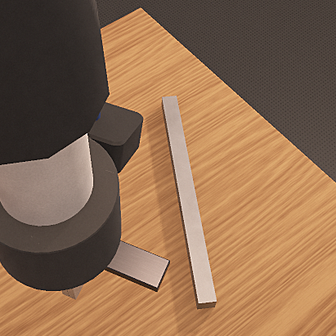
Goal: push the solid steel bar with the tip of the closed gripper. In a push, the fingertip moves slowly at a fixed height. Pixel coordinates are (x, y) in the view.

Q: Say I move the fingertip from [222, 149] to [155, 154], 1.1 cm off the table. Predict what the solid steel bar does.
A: It slides, and turns counterclockwise by about 20° (seen from above).
